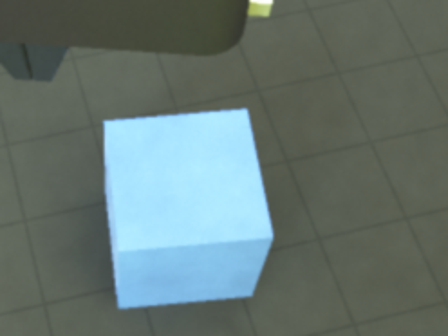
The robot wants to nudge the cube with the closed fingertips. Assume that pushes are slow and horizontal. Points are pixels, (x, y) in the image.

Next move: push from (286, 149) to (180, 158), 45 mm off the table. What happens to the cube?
It slides, and turns counterclockwise by about 35° (seen from above).
